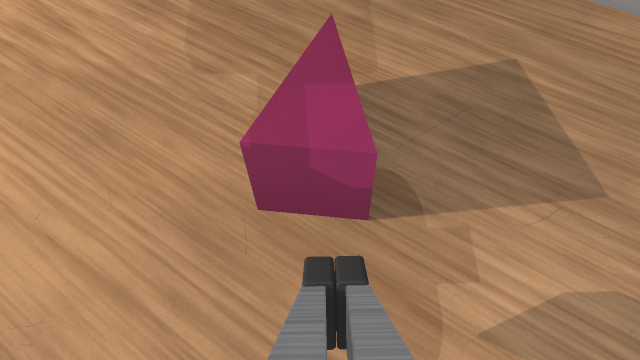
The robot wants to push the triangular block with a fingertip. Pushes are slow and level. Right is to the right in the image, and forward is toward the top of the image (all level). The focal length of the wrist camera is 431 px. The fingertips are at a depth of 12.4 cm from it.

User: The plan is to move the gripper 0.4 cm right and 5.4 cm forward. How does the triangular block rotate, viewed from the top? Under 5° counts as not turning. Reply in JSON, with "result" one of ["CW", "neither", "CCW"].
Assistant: {"result": "CCW"}

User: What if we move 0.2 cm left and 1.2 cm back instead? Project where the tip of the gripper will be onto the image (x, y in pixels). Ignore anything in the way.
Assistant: (329, 329)

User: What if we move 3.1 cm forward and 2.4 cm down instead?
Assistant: (333, 231)

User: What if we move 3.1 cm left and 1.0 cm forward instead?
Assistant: (230, 256)

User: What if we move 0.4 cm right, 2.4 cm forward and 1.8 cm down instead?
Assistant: (344, 241)

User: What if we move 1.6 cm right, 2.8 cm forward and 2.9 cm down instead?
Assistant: (374, 244)
